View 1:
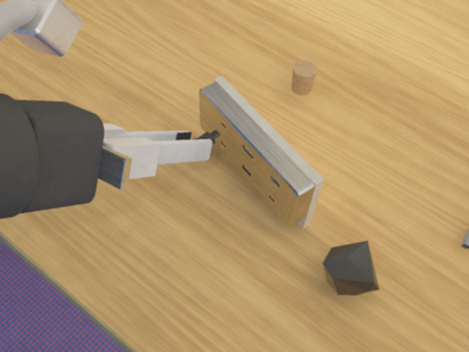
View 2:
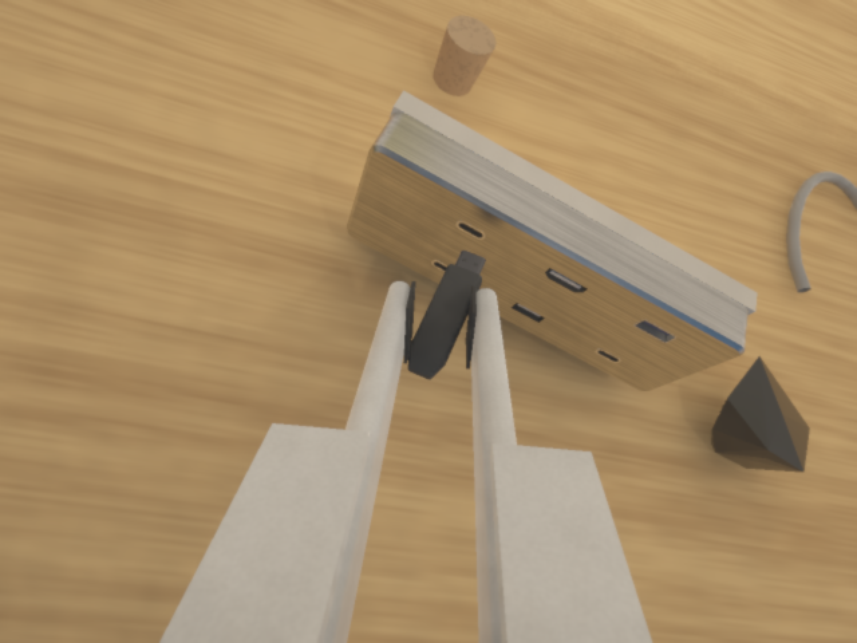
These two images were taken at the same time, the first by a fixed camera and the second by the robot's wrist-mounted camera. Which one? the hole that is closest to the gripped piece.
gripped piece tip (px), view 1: [218, 132]
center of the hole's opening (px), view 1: [223, 125]
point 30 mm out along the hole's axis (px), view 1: [193, 140]
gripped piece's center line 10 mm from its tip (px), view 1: [208, 138]
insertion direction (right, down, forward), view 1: [0.81, -0.46, 0.36]
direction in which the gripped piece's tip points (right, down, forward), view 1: [0.80, -0.56, 0.21]
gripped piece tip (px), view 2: [473, 255]
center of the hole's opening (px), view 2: [470, 230]
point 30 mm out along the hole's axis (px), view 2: [437, 304]
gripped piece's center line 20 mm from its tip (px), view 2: [448, 309]
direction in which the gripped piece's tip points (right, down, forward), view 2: [0.41, -0.86, 0.31]
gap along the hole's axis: 8.3 mm
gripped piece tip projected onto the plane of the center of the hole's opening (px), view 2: [482, 236]
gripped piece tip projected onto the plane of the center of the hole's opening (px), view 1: [226, 128]

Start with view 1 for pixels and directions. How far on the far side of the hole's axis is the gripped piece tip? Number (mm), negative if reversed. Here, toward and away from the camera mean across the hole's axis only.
-2.5

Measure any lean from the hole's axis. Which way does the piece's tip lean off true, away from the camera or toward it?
Toward

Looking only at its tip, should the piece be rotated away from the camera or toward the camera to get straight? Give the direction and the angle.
Away from the camera, 8.4°

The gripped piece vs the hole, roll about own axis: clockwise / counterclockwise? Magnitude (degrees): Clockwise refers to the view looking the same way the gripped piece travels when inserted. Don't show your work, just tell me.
15.5 deg counterclockwise

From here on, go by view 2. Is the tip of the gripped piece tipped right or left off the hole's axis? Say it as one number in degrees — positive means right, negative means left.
+1.1
